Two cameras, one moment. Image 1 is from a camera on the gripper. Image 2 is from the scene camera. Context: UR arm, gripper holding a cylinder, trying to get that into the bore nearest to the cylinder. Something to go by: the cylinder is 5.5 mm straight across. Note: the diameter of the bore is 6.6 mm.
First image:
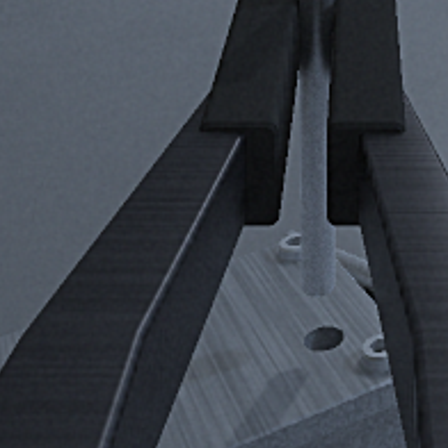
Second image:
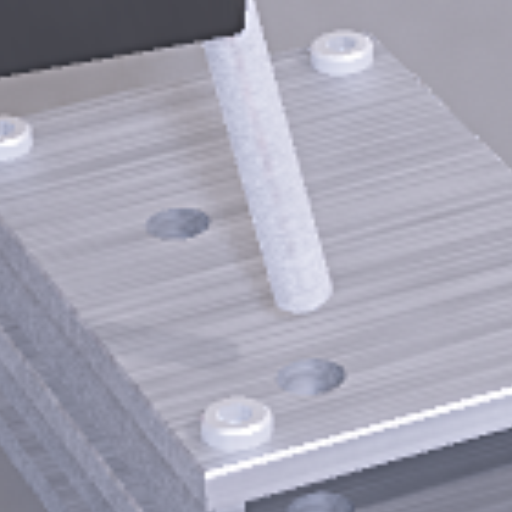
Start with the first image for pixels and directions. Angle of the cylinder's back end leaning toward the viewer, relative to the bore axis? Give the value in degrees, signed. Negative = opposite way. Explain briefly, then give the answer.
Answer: If it were straight, the cylinder would be seen about 61° from end-on
It's seen about 51° from end-on
Its back end leans 61 - 51 = 10° toward the viewer, so its tip points away from the viewer
Answer: +10

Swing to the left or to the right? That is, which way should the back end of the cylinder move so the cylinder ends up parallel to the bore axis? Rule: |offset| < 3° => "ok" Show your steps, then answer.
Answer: Tip at x=317, y=289
30 mm back along its center line: x=317, y=119
If it were straight, that would be at x=294, y=107
The difference has a component of 20.6 px to the right
At about 6.44 px/mm, that's 20.6 / 6.44 = 3.2 mm
Its back end leans asin(3.2 / 30) = 6° that way, so its tip points to the left
Answer: Left

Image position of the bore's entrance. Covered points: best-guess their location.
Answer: x=323, y=338

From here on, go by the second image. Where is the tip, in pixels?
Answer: x=305, y=300

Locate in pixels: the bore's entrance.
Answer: x=310, y=376

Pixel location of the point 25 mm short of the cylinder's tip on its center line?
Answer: x=245, y=84

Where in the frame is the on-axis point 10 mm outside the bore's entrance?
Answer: x=304, y=284

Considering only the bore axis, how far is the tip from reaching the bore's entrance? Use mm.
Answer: 8.3 mm

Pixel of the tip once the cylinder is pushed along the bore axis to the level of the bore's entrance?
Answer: x=311, y=376

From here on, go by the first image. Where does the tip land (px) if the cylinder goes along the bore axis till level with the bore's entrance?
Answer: x=323, y=338

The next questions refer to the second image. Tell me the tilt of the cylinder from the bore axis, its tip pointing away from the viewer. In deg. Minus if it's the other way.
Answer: +7
